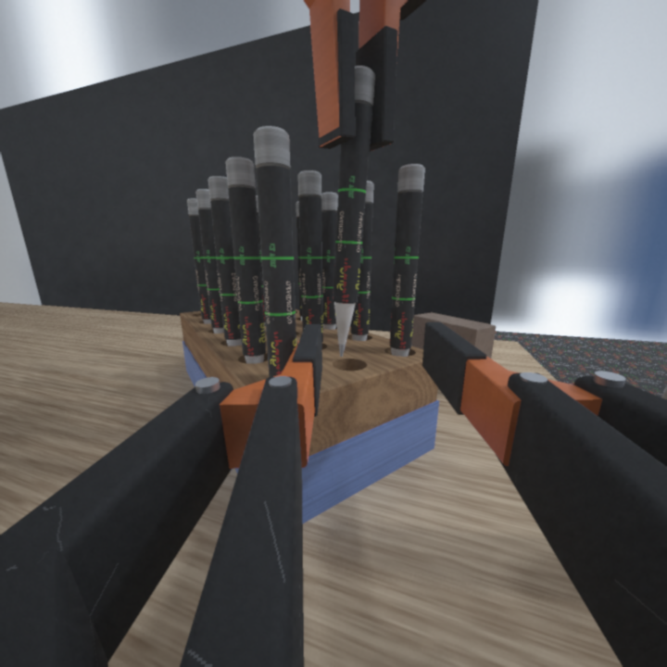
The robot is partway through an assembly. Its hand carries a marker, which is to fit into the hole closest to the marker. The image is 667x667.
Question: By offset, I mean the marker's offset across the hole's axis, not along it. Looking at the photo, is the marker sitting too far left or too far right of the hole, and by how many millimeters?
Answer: Too far left, 4.2 mm

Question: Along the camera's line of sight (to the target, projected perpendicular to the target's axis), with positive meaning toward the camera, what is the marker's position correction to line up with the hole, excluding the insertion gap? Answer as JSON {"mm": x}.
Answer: {"mm": 6.1}

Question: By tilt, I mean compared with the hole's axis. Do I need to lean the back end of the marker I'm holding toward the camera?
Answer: No.

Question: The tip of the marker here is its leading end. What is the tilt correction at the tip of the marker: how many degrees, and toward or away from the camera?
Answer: 3° toward the camera

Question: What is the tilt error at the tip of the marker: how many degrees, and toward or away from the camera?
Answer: 3° away from the camera

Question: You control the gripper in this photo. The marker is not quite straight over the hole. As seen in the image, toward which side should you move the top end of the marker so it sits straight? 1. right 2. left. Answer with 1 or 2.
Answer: 2

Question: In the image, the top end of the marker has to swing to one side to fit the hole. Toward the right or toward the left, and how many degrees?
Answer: Toward the left, 3°

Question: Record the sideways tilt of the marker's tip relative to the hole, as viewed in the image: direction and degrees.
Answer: Left, 3°
